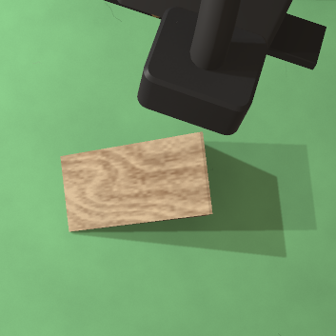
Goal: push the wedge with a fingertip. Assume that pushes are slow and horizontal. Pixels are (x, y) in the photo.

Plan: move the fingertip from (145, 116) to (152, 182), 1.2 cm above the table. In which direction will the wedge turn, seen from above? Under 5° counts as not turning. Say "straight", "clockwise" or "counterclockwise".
straight
